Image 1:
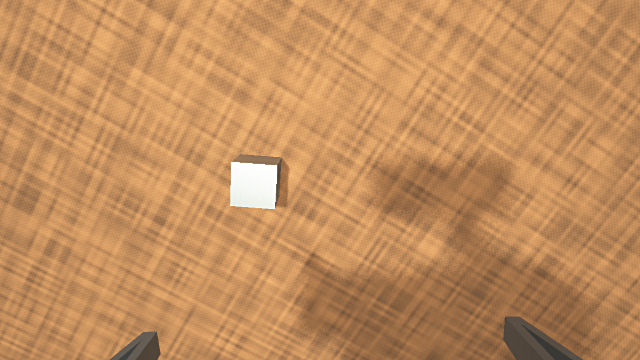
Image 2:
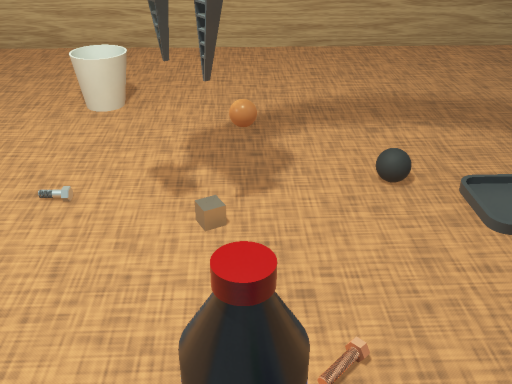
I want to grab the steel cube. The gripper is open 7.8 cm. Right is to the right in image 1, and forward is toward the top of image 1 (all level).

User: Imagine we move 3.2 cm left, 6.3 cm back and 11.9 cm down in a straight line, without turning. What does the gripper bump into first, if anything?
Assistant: Nothing
